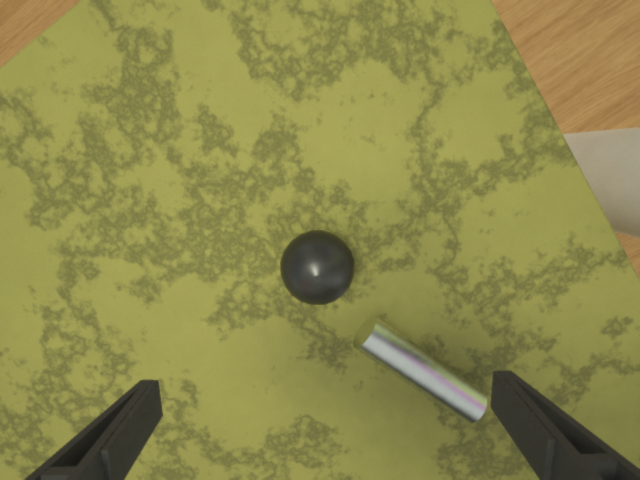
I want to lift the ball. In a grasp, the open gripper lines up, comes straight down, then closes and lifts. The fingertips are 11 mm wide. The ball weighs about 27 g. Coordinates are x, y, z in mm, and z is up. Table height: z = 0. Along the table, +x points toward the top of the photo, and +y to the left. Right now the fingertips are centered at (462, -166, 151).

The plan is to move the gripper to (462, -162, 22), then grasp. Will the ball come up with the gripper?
Yes

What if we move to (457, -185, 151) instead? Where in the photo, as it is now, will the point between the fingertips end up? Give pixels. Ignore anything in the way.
(399, 408)

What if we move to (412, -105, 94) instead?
(181, 417)

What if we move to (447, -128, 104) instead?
(227, 353)

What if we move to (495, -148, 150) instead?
(254, 269)

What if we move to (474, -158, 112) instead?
(301, 294)

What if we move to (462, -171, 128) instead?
(341, 349)

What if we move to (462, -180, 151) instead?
(380, 393)
